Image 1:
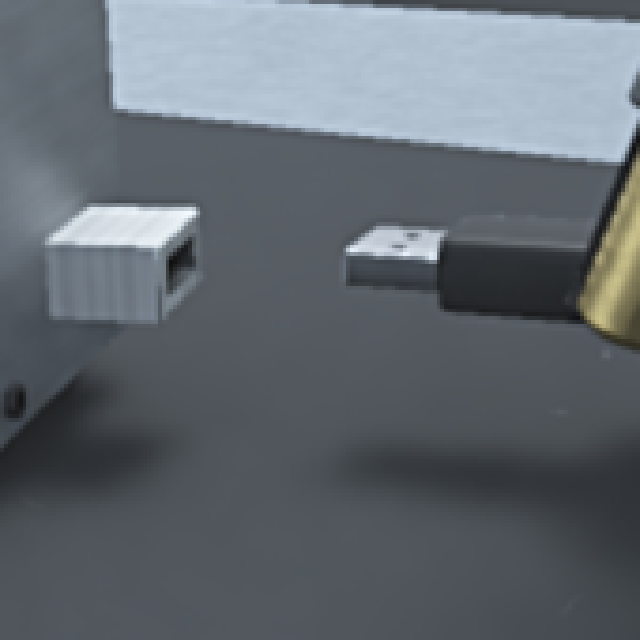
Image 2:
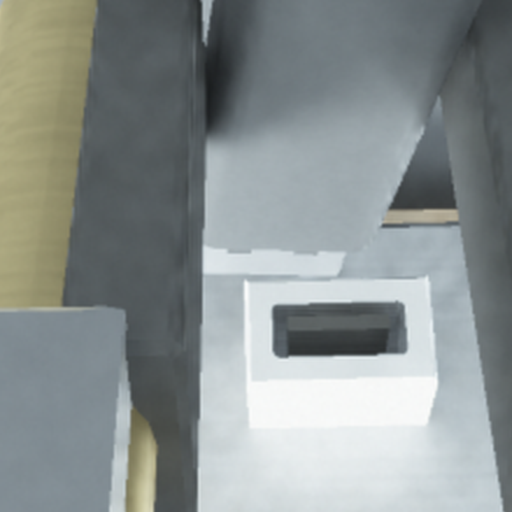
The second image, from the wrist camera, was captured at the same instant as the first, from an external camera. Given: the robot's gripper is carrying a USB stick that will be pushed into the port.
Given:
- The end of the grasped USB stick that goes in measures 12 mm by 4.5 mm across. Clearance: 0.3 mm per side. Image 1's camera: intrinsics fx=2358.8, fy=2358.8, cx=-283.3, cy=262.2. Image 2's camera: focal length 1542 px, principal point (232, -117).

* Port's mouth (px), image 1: (180, 265)
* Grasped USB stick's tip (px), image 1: (360, 255)
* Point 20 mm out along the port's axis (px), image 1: (336, 270)
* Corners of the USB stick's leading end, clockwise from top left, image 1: (343, 251), (376, 226), (377, 260), (344, 285)
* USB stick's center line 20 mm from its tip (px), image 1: (520, 266)
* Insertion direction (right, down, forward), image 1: [-0.88, -0.03, 0.47]
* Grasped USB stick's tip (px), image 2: (264, 248)
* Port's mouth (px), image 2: (339, 329)
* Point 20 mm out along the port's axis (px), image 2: (345, 252)
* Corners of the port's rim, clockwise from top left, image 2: (271, 304), (404, 300), (408, 354), (272, 358)
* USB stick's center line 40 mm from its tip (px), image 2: (334, 9)
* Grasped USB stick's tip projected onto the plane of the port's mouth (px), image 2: (268, 331)
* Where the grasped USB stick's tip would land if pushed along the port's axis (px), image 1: (195, 250)

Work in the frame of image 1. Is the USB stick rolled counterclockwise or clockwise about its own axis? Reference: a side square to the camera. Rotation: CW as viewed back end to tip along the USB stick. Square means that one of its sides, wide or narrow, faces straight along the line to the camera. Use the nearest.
Counterclockwise

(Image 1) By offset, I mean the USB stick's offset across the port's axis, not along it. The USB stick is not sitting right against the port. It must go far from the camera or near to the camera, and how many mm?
Near to the camera, by 6.4 mm.

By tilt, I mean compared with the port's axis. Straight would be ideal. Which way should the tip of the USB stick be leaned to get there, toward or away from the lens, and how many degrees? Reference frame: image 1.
Toward the lens, 7°

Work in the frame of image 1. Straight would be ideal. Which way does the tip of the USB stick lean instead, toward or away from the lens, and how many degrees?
Away from the lens, 7°

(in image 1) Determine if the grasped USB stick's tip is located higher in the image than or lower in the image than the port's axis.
Higher

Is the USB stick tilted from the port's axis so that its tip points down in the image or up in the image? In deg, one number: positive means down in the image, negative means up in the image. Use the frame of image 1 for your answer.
-2

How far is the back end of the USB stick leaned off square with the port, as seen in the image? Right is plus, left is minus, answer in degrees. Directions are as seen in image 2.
7°
